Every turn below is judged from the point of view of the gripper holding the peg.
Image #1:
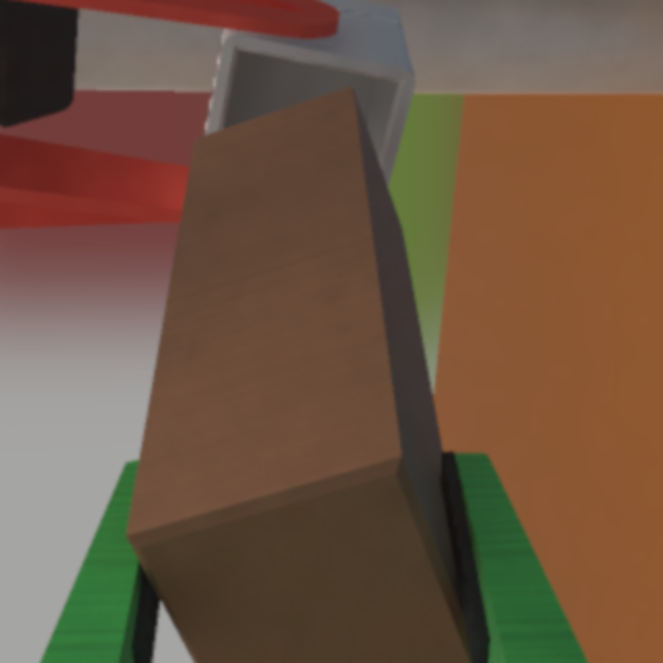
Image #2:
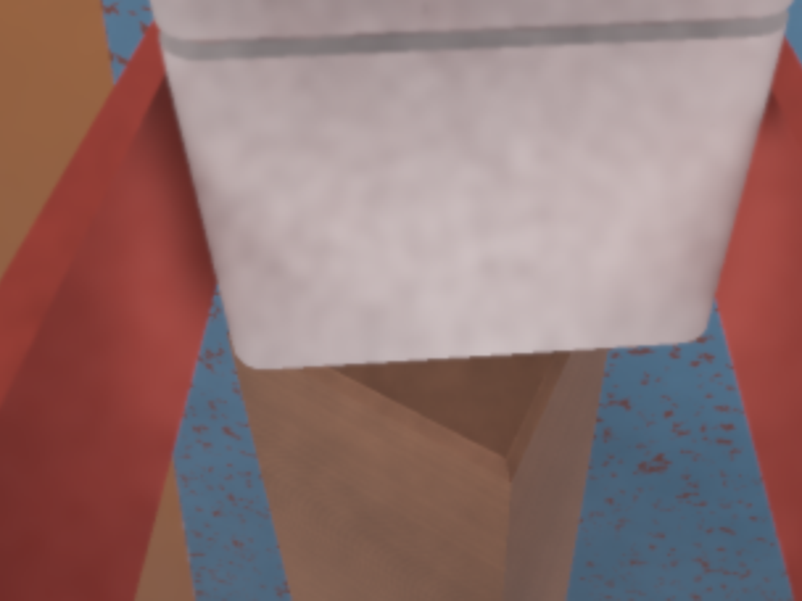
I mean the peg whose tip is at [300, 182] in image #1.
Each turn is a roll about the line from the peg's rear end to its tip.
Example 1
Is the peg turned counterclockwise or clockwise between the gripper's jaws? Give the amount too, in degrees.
18° counterclockwise
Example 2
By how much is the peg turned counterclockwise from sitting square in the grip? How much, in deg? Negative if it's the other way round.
18
